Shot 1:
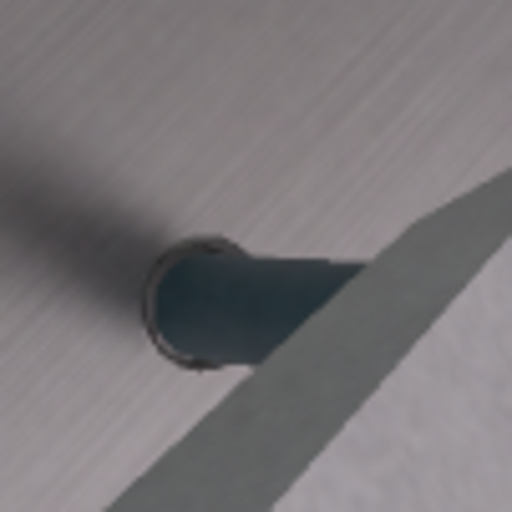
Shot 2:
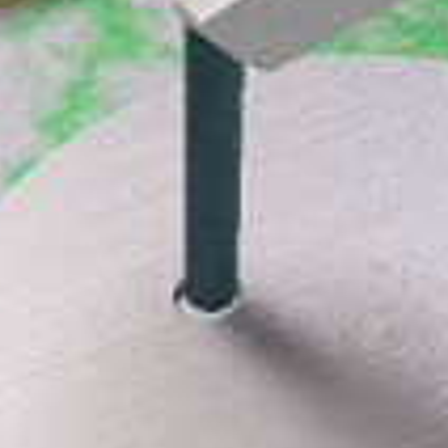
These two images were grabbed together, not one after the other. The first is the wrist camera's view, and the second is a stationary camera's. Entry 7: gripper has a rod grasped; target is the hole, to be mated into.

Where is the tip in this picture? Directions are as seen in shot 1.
(204, 306)

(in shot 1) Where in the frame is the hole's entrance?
(205, 303)

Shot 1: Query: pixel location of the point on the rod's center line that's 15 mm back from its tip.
(306, 316)

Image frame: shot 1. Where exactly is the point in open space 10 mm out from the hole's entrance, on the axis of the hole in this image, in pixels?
(287, 311)

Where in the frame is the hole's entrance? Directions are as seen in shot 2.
(208, 294)

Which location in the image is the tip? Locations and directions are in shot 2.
(210, 291)

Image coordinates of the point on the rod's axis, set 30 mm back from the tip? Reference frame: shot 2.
(213, 115)

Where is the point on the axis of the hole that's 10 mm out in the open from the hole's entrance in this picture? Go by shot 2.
(200, 236)

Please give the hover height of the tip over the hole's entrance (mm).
0.5 mm

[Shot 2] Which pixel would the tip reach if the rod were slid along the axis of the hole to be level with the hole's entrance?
(211, 293)

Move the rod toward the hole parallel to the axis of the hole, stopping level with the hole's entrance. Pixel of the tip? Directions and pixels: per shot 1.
(200, 306)

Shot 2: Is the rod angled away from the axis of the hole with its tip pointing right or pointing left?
Left

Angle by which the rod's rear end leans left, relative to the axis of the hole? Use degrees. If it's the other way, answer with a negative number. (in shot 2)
-5.1

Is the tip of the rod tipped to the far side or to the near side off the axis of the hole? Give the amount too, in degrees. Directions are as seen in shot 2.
Far side, 3.4°

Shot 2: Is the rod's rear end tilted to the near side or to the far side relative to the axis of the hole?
Near side
